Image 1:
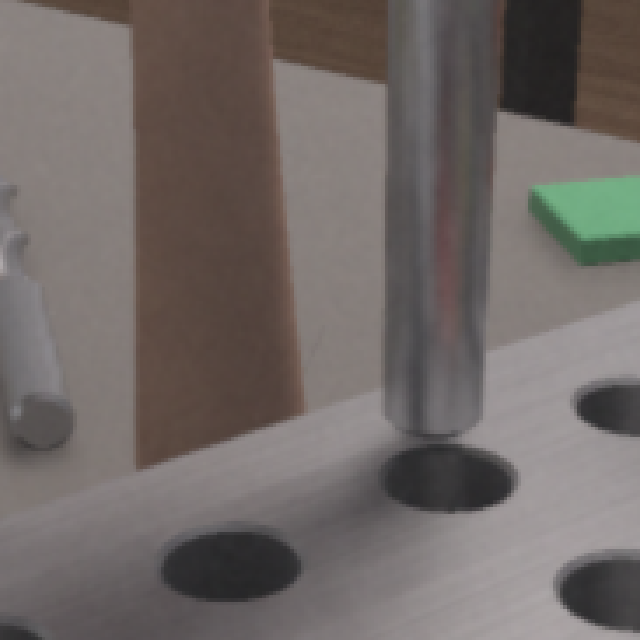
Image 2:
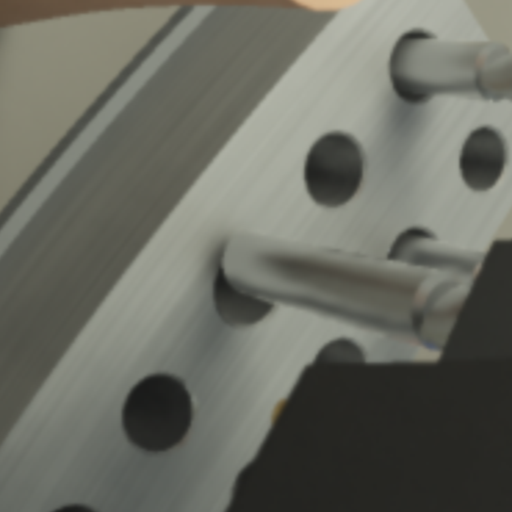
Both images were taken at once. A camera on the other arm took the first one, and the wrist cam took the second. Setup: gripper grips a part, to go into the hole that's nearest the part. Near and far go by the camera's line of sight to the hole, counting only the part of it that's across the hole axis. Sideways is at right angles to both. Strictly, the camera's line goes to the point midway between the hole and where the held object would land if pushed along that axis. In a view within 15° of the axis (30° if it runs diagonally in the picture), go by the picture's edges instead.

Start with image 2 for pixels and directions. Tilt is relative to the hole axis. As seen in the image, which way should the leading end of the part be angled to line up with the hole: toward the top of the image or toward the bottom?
top
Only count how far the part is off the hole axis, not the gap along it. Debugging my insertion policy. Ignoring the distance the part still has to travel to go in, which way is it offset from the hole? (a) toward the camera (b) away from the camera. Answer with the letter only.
a
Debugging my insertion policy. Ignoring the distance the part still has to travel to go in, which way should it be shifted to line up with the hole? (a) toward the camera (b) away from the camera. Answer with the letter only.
b
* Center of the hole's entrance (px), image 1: (448, 477)
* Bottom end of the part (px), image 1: (432, 421)
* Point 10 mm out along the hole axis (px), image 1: (450, 391)
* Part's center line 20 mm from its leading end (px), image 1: (437, 240)
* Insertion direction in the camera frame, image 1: [-0.03, 0.81, 0.58]
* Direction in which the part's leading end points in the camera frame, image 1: [-0.03, 0.85, 0.53]
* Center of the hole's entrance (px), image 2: (249, 288)
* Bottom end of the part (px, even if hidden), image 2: (246, 261)
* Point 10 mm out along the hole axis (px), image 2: (279, 301)
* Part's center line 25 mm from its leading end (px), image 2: (331, 284)
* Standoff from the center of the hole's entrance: 3.4 mm
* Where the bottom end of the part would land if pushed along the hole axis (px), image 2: (236, 257)
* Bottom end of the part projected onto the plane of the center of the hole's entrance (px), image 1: (432, 450)
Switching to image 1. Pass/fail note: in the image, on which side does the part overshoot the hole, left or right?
Left
